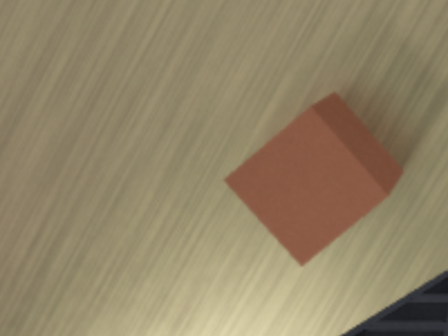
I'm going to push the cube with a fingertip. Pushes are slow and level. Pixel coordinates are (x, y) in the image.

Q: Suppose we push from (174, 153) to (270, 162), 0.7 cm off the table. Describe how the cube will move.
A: It slides along with almost no turn.
